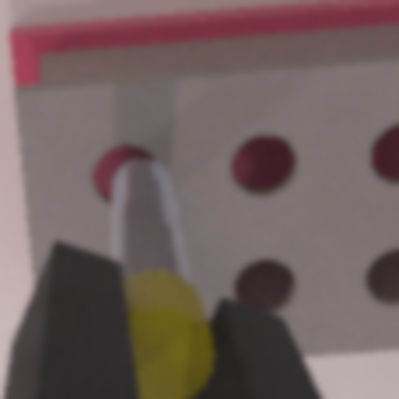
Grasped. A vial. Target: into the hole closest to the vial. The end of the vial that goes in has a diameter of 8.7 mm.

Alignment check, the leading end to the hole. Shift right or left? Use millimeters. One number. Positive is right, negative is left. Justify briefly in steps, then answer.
Leading end at (142, 185), hole at (126, 176)
Gap along the axis ≈ 1.5 mm
Pushed straight in, it lands at (141, 182)
Its miss has a component of 14.1 px right
Scale that way ≈ 6.81 px/mm
Offset = 14.1 / 6.81 = 2.1 mm
So: -2.1

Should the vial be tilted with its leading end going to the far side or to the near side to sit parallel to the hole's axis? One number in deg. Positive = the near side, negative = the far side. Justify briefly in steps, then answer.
Leading end at (142, 185)
50 mm back along its center line: (155, 329)
If it were straight, that would be at (181, 369)
The difference has a component of 42.6 px to the near side
At about 8.34 px/mm, that's 42.6 / 8.34 = 5.1 mm
Its tail end leans asin(5.1 / 50) = 6° that way, so its leading end points to the far side
So: 6

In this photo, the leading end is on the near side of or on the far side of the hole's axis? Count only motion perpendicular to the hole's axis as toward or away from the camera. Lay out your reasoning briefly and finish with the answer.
Leading end at (142, 185), hole at (126, 176)
Gap along the axis ≈ 1.5 mm
Pushed straight in, it lands at (141, 182)
Its miss has a component of 8.4 px to the far side
Scale that way ≈ 6.27 px/mm
Offset = 8.4 / 6.27 = 1.3 mm
So: far side

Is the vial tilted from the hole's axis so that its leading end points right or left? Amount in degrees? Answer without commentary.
right, 2°
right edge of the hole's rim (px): (158, 170)
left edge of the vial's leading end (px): (116, 190)
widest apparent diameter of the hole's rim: 65 px
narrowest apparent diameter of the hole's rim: 60 px
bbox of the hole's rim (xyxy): [93, 146, 158, 206]
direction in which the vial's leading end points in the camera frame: [0.06, -0.32, 0.95]
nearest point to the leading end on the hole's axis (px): (126, 180)
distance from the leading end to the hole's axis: 2.5 mm
